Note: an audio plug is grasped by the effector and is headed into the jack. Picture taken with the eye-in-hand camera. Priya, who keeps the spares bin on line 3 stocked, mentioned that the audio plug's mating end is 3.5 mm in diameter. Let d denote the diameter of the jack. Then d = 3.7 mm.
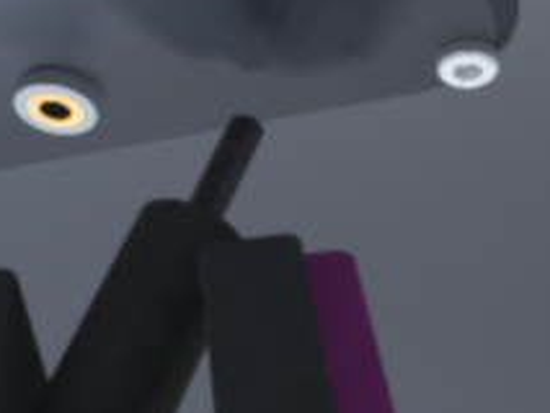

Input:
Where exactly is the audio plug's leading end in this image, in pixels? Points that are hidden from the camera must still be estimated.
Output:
(248, 123)

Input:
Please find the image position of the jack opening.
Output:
(55, 110)

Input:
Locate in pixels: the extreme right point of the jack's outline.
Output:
(72, 113)

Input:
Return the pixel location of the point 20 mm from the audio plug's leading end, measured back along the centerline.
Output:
(165, 290)

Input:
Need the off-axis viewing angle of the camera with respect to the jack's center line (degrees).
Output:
56°

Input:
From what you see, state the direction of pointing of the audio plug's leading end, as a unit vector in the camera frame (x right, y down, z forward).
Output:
[0.44, -0.74, 0.51]

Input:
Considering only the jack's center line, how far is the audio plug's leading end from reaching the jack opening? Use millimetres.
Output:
4.2 mm

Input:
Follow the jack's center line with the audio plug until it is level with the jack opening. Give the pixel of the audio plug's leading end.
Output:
(253, 88)

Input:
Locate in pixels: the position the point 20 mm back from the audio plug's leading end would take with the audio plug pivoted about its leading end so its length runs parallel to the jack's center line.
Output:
(222, 313)

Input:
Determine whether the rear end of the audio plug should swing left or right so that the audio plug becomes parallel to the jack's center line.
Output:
Right

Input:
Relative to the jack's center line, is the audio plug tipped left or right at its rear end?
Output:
Left

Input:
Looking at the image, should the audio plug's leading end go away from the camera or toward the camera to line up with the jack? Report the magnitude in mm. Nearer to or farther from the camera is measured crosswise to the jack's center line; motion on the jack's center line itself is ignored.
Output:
Away, 10.3 mm

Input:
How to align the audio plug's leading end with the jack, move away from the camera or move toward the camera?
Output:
Away

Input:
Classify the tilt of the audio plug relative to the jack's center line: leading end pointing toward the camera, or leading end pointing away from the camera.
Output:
Away

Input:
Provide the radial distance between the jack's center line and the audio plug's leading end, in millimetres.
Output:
21.8 mm
